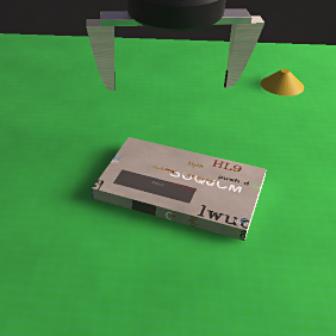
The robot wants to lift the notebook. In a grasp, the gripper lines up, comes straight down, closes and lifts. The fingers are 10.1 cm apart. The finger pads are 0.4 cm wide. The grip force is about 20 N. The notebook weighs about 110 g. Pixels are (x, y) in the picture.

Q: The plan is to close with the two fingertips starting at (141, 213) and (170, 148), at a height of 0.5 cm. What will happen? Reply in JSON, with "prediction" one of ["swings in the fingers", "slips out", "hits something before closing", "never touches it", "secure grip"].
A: {"prediction": "secure grip"}
